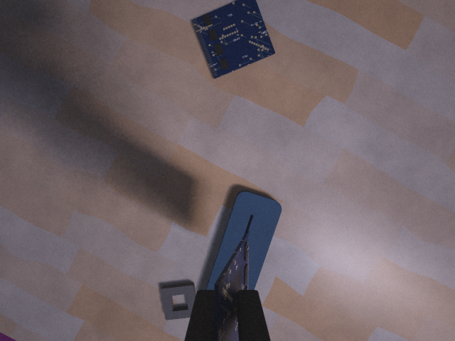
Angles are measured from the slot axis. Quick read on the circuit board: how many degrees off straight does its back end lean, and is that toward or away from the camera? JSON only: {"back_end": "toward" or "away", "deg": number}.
{"back_end": "toward", "deg": 8}

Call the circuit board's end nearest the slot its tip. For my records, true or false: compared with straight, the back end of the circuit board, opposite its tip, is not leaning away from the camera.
True

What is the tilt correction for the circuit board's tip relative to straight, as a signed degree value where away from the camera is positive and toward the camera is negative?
-8°

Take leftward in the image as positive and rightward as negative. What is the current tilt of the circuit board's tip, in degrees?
-16°

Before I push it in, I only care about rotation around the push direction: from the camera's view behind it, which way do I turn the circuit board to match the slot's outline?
Clockwise

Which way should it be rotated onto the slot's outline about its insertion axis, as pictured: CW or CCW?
CW

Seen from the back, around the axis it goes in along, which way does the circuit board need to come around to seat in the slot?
Clockwise
